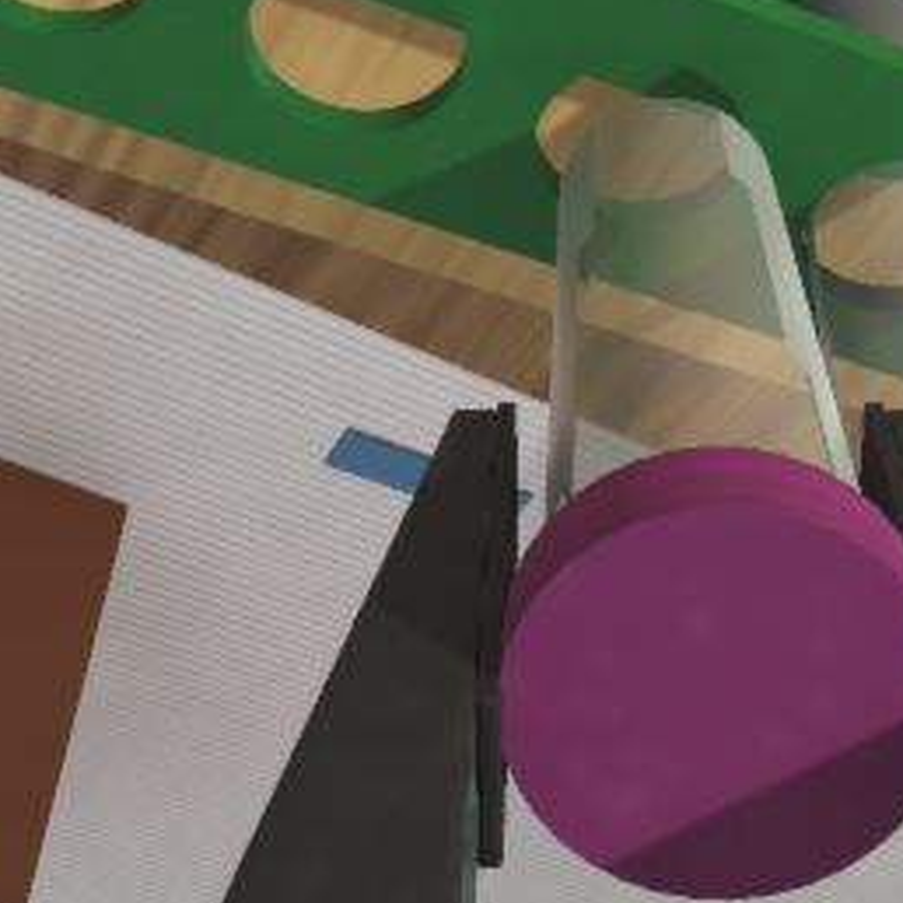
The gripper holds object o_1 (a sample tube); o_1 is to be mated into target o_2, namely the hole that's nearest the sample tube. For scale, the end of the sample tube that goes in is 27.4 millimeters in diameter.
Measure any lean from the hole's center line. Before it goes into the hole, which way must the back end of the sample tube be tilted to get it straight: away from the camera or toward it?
The back end must be tilted 21° away from the camera.
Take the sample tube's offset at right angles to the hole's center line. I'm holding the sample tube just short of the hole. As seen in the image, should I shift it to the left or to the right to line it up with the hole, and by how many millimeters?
To the left, 2.9 mm
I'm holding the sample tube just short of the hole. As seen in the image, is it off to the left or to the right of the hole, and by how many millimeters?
To the right, 2.9 mm
